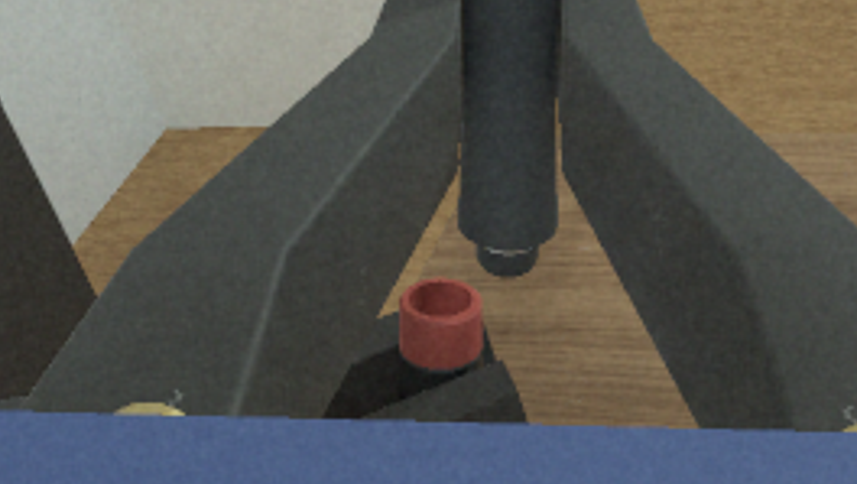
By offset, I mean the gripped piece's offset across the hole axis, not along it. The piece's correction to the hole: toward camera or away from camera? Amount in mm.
Away from camera, 4.8 mm.
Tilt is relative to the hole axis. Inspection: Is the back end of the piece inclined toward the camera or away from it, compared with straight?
The back end is inclined 4° toward the camera.
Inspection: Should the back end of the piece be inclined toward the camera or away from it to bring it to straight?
The back end should be inclined 4° away from the camera.
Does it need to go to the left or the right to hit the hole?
left
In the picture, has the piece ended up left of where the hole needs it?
No
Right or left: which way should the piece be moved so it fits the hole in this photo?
left
